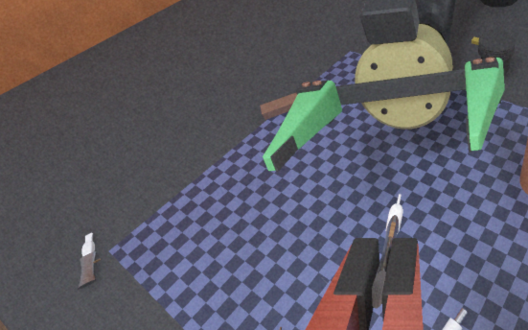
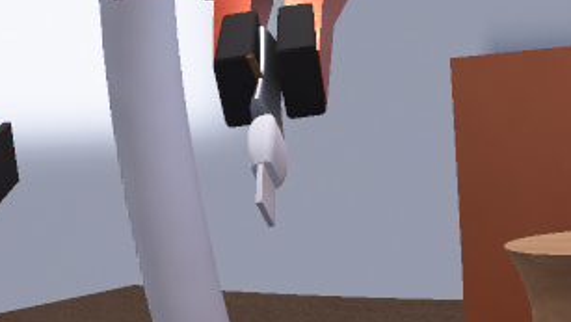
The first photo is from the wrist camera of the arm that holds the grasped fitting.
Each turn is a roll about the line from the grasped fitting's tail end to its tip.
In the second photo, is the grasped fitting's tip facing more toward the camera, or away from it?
Toward
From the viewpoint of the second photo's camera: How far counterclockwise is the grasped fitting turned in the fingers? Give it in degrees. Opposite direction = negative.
12
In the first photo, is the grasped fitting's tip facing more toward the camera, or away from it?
Away
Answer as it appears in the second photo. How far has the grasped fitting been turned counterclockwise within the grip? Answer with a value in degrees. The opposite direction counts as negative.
12
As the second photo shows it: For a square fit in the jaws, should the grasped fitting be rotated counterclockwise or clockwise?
Clockwise
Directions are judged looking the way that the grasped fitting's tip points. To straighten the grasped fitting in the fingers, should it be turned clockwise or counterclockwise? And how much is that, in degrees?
Counterclockwise, 12°
